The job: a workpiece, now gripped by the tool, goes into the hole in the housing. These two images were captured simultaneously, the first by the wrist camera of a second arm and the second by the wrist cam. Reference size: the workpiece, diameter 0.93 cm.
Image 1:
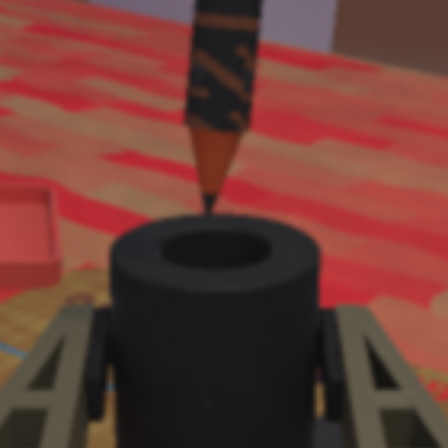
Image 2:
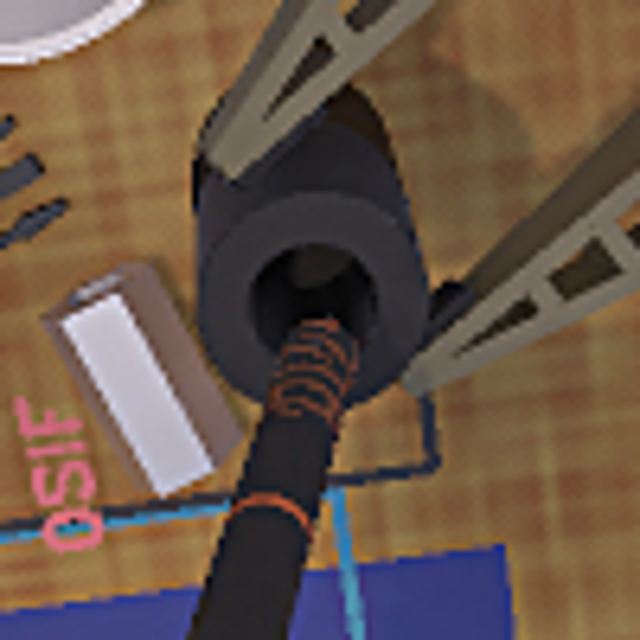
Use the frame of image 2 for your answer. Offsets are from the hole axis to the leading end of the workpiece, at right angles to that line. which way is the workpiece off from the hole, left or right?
right
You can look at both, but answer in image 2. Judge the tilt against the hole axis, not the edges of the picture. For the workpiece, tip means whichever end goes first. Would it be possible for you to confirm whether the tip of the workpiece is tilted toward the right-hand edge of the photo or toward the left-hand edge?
It is tilted toward the right-hand edge.
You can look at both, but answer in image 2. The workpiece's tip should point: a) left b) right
a
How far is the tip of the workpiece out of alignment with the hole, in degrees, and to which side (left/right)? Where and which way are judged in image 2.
9.4 degrees, right
